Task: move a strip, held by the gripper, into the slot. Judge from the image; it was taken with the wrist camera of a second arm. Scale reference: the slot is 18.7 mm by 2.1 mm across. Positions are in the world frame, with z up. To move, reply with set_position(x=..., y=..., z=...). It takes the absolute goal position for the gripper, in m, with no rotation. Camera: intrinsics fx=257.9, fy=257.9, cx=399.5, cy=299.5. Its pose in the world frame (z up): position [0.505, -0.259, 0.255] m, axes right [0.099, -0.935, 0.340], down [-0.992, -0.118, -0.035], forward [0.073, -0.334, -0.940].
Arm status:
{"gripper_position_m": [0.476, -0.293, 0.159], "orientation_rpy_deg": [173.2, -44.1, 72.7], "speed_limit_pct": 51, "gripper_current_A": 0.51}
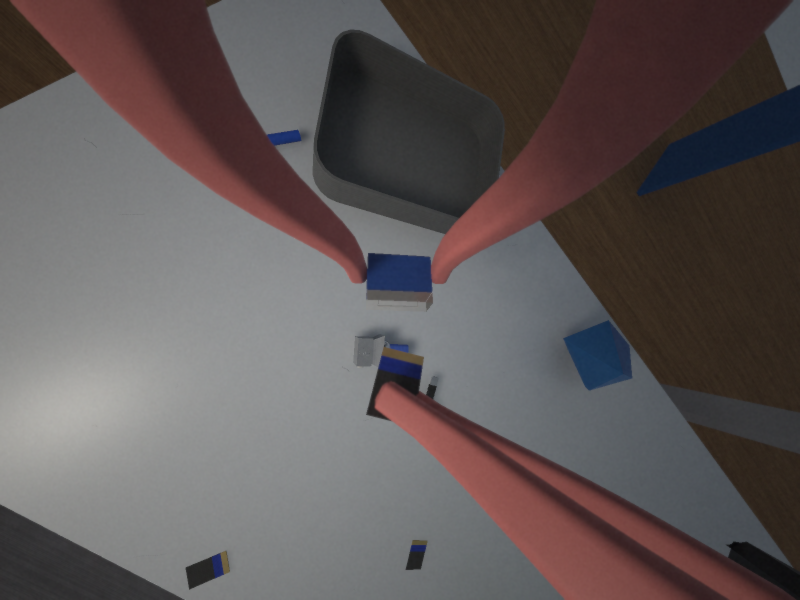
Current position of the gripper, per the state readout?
[0.476, -0.293, 0.159]
